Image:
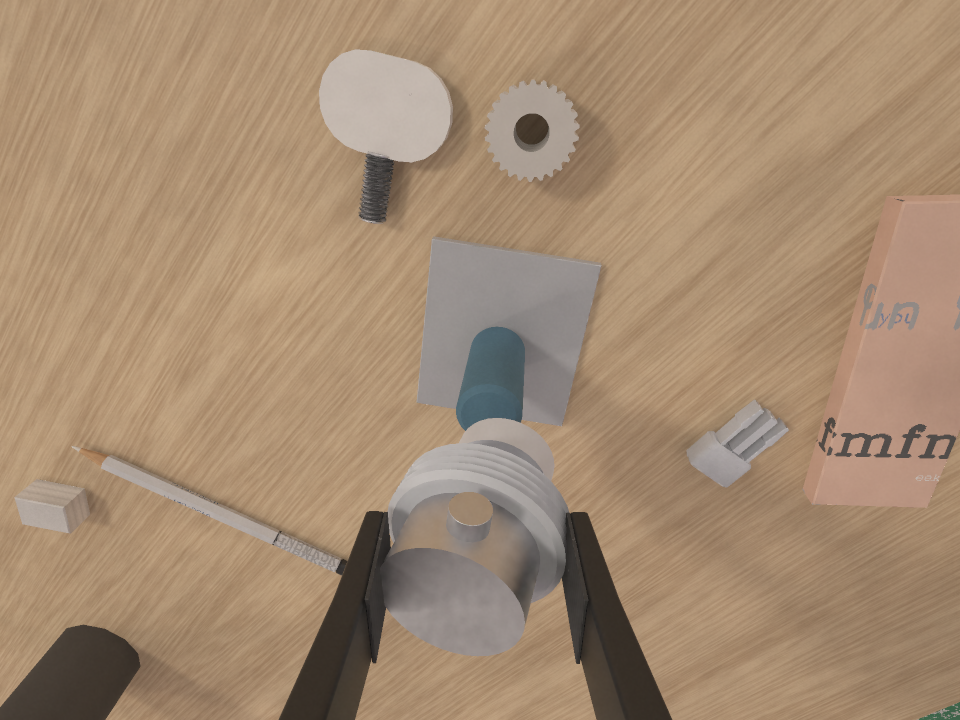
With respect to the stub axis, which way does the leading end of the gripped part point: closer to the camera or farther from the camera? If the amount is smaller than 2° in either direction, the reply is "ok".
closer
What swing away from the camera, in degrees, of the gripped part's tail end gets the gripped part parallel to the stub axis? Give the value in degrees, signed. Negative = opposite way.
-3
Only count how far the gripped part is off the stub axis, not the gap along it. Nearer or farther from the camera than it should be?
farther
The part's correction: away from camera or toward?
Toward the camera.
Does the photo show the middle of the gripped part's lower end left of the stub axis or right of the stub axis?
right
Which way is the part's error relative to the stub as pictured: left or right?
Right
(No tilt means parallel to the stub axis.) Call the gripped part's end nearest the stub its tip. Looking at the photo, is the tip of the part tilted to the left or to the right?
To the right.
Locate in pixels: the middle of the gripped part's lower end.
[506, 458]
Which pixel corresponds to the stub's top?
[488, 416]
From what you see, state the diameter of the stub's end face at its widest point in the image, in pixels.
55 px
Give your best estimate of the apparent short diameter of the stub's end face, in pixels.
46 px
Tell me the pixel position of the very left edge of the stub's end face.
[461, 413]
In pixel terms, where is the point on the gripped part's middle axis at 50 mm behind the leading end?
[449, 603]
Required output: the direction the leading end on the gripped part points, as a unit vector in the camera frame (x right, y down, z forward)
[0.28, -0.48, 0.83]
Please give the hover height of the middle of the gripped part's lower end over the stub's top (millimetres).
13.9 mm
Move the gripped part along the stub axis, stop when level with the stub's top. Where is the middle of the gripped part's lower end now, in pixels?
[508, 430]
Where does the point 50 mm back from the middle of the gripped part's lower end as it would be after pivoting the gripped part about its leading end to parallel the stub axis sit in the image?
[494, 603]
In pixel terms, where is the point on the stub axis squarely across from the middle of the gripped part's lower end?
[484, 442]
